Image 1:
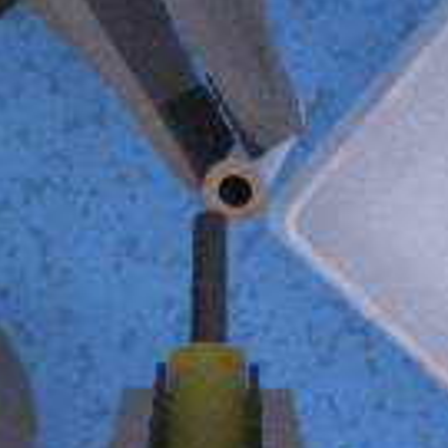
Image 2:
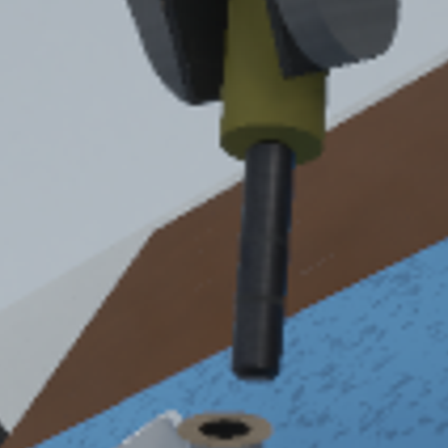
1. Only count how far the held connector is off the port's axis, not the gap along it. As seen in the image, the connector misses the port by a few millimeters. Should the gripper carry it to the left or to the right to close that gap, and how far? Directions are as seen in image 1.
To the right, 3 mm
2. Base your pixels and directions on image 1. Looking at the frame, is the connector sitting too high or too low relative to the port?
Too low
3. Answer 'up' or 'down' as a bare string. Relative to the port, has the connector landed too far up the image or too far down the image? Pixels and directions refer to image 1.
down
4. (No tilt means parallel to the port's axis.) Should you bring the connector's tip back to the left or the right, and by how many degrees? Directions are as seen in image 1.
The right, 13°
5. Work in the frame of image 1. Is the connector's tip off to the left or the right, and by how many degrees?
The left, 13°
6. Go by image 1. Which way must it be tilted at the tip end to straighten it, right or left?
right
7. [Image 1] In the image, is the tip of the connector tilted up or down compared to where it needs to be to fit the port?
up
